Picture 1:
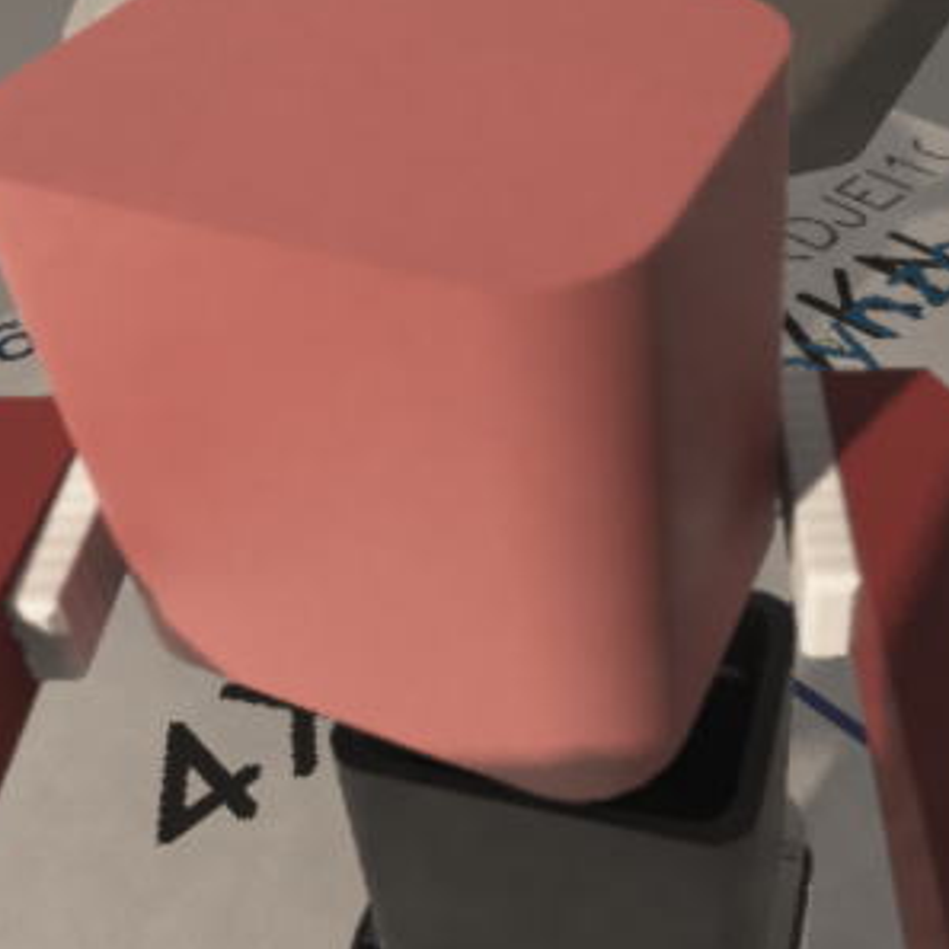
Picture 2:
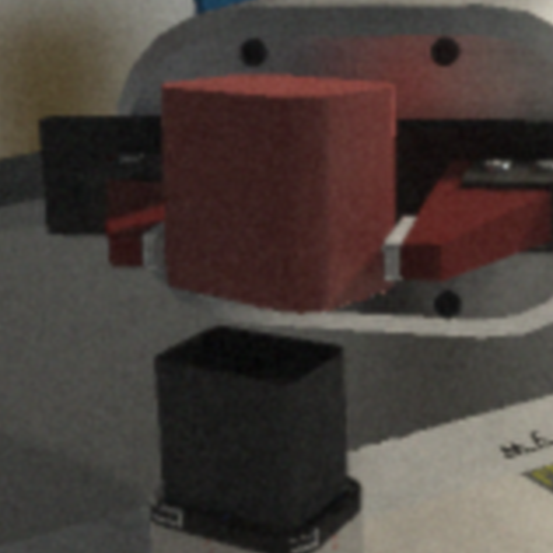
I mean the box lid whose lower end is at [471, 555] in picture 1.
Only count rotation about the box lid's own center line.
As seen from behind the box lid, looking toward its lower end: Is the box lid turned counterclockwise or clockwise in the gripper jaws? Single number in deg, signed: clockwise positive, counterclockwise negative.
24

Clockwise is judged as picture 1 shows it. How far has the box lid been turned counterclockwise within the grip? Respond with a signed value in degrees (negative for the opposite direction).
-24

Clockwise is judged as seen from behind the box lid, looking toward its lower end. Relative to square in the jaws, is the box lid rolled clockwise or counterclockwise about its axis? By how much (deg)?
24 degrees clockwise
